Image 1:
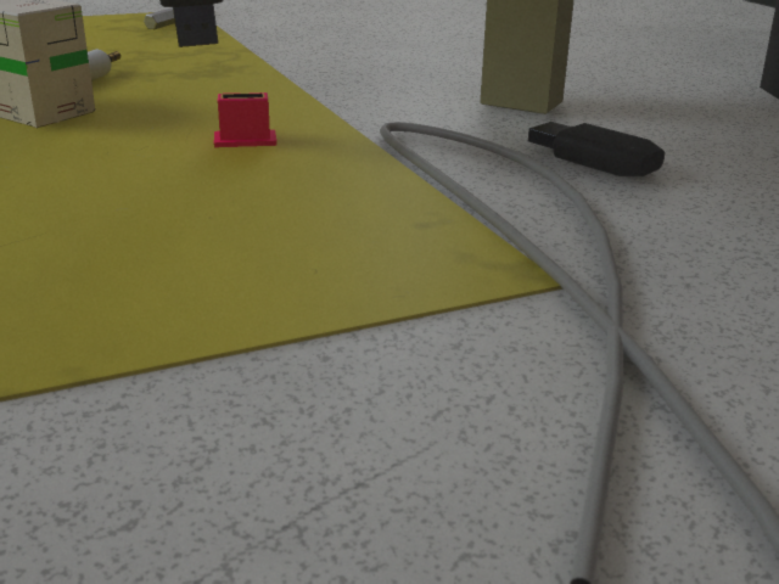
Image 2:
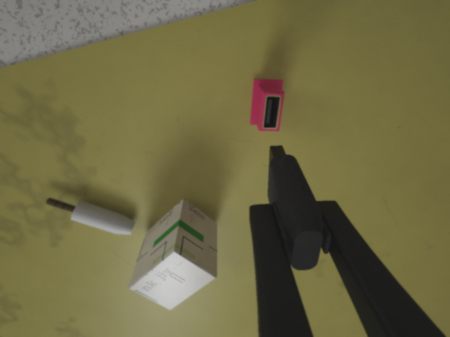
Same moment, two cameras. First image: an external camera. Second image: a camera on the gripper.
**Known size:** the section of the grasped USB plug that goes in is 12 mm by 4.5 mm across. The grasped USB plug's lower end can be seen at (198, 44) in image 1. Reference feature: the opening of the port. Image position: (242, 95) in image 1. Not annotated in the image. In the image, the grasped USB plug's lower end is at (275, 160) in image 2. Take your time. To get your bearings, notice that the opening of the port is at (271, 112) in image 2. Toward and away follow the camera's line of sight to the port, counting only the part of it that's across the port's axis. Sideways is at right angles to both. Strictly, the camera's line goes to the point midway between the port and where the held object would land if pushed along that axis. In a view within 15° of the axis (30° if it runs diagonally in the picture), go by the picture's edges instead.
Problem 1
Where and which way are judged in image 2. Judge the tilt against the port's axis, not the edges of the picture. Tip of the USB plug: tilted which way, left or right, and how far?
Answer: 2° to the right
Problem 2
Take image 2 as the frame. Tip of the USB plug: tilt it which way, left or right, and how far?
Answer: 2° to the left
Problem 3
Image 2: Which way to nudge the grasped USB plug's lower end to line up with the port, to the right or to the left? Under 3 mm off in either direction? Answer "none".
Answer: right
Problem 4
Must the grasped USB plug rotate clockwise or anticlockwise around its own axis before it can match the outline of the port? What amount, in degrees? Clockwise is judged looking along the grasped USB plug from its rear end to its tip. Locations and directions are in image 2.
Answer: 5 degrees clockwise
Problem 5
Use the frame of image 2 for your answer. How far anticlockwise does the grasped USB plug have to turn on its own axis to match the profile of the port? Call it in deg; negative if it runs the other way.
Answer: -5
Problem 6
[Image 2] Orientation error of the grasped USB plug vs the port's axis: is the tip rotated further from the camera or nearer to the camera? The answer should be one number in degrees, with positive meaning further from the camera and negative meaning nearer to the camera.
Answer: -3
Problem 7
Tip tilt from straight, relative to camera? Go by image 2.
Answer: 3° toward the camera.
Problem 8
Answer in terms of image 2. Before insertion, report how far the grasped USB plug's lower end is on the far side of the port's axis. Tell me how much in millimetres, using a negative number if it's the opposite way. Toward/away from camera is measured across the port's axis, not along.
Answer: 10.7
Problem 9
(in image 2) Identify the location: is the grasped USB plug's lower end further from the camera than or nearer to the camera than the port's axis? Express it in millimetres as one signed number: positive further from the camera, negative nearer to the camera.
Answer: 10.7
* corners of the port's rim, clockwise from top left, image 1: (222, 94), (262, 93), (263, 97), (222, 98)
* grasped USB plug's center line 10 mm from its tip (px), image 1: (193, 10)
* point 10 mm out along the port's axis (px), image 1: (240, 64)
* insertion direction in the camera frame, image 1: [-0.02, 0.89, 0.46]
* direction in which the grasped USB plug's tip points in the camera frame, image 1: [0.04, 0.89, 0.46]
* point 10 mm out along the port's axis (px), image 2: (276, 121)
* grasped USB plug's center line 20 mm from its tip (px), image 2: (286, 194)
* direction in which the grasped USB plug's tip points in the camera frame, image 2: [-0.01, -0.54, 0.84]
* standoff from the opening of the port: 16.2 mm
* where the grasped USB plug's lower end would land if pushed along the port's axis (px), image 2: (267, 142)
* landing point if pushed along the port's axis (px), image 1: (202, 96)
